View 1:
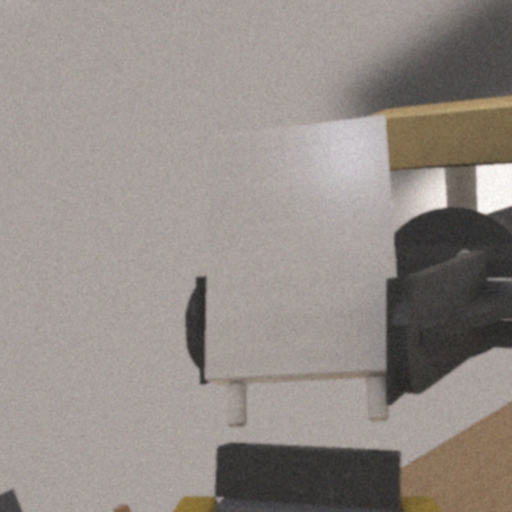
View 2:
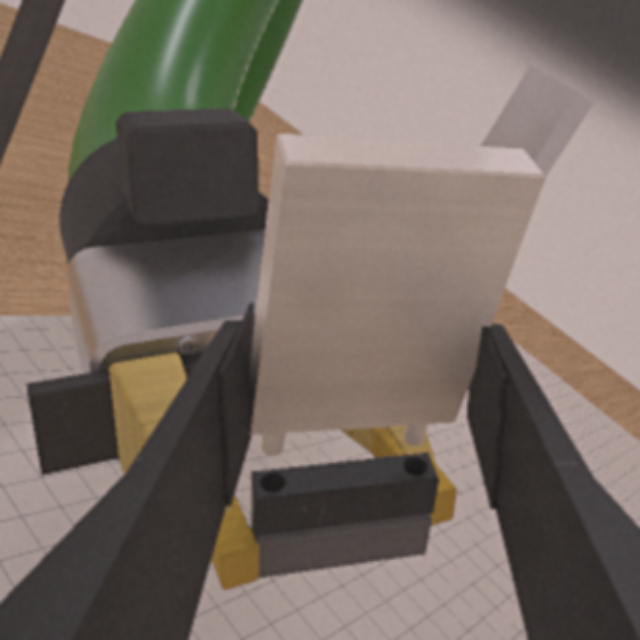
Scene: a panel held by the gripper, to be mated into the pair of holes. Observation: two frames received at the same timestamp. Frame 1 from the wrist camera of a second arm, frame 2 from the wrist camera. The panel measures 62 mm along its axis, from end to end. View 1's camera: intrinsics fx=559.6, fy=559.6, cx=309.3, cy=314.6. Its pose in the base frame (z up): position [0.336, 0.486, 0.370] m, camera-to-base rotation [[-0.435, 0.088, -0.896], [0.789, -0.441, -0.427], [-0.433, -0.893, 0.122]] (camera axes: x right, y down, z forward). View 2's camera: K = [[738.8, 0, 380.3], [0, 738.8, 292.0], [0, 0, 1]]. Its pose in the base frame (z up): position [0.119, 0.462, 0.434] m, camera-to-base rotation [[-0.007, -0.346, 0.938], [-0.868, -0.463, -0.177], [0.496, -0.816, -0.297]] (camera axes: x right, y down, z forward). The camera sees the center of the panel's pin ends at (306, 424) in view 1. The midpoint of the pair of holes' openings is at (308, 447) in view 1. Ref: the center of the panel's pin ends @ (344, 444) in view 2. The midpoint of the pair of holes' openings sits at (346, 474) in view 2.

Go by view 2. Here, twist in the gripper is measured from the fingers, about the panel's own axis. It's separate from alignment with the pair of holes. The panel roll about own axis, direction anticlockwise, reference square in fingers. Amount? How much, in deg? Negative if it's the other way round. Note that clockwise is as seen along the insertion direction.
+14
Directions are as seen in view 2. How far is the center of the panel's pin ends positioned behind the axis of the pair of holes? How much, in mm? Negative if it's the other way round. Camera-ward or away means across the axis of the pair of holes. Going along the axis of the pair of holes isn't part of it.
+3.0
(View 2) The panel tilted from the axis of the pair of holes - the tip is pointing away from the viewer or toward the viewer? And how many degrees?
away, 5°
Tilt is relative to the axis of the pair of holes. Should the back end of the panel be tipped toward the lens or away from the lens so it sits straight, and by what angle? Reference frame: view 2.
Away from the lens, 5°
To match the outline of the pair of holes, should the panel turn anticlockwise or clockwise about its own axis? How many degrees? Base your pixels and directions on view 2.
clockwise, 1°
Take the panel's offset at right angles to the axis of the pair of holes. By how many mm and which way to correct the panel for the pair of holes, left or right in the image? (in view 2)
0.7 mm right
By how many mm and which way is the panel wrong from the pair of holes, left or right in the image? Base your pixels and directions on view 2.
0.7 mm left
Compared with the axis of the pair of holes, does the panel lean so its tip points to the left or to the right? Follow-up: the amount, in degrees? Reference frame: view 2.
left, 6°
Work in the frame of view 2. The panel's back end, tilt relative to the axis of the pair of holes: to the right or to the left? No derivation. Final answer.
right
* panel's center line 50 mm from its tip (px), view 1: (299, 186)
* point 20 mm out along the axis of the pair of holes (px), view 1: (311, 346)
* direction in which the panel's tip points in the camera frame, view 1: [0.03, 0.97, -0.24]
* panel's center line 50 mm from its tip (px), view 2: (397, 226)
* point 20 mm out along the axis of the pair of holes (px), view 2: (353, 393)
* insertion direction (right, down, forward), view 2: [-0.09, 0.85, 0.53]
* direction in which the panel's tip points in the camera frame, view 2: [-0.19, 0.78, 0.60]
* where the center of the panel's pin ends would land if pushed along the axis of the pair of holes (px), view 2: (343, 462)
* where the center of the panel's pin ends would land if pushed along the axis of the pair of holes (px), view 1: (305, 449)
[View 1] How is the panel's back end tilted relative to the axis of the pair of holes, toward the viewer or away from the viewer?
away
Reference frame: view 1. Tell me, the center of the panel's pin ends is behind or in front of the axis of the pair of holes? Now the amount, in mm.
in front, 3.0 mm
